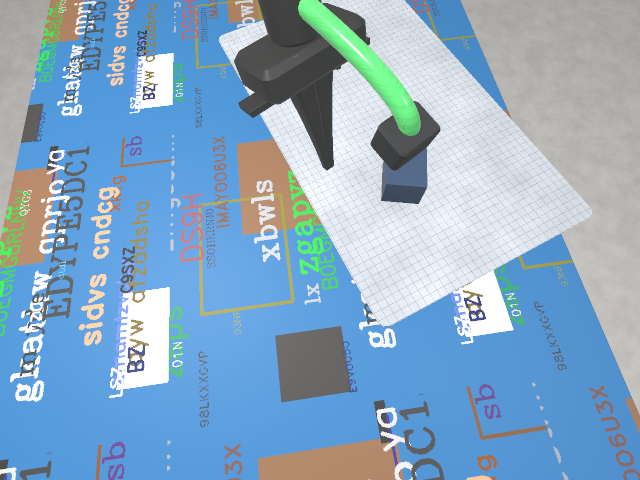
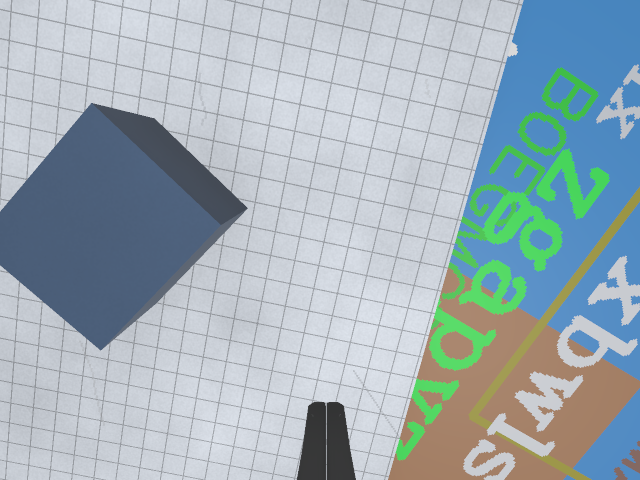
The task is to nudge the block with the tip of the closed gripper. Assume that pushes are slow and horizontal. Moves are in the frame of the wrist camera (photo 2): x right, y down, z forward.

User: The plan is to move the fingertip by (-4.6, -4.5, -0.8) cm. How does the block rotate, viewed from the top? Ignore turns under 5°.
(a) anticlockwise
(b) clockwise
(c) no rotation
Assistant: c
